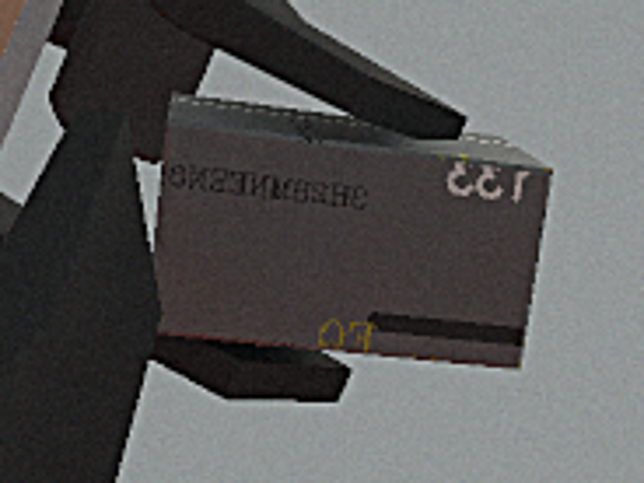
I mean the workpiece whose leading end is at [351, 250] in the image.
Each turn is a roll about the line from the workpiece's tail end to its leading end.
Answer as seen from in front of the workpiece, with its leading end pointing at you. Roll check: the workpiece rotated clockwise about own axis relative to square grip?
no

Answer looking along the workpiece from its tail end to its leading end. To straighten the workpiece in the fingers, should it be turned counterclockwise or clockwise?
counterclockwise

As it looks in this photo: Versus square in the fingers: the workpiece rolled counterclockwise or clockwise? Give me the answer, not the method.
counterclockwise

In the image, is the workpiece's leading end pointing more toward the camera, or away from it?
toward
